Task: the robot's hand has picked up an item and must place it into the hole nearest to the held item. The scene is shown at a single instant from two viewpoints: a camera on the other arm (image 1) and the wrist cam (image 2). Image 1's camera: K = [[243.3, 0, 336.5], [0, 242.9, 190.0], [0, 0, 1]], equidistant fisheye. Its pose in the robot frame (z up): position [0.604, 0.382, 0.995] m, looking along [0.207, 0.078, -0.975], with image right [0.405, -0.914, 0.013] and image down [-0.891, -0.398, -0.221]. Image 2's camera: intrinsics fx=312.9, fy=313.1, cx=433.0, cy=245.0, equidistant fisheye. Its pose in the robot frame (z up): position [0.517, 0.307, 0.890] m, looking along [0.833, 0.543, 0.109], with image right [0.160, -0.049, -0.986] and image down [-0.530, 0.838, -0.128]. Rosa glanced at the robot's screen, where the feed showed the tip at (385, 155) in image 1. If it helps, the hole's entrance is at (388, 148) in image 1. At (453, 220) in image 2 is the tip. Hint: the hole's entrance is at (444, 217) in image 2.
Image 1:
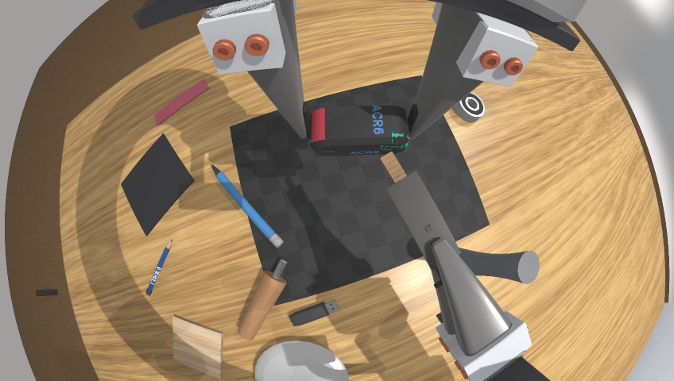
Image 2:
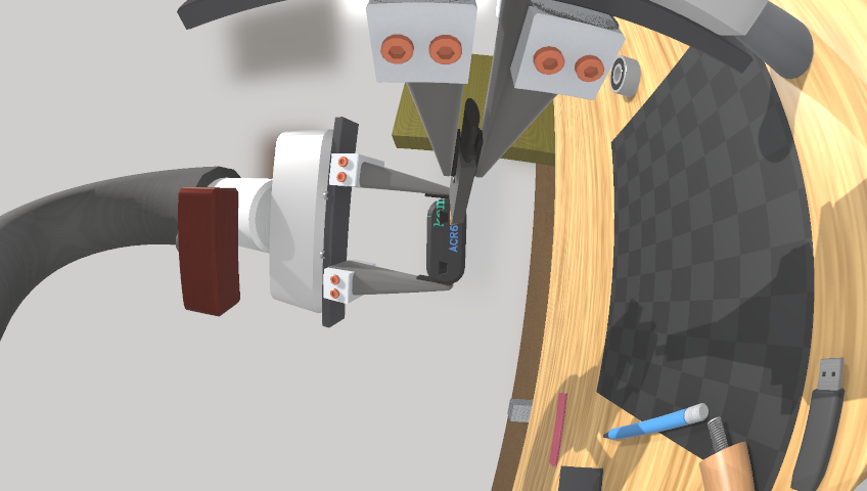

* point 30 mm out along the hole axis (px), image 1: (392, 221)
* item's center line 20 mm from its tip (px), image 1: (409, 195)
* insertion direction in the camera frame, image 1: [-0.02, -0.99, 0.12]
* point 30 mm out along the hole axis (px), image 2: (445, 221)
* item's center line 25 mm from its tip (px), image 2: (458, 193)
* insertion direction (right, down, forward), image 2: [0.03, -0.13, 0.99]
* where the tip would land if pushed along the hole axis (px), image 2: (453, 220)
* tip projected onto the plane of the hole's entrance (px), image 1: (385, 151)

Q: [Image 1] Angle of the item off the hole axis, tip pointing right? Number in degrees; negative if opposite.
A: -28

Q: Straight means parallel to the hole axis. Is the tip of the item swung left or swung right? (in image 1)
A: It's swung left.

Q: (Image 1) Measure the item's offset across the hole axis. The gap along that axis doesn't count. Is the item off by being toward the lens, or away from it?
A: Away from the lens, 4 mm.

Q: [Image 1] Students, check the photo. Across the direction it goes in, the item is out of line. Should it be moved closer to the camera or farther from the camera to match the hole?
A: Closer

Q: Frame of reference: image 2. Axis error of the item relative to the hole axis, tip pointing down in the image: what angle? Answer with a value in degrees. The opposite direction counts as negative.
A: +28
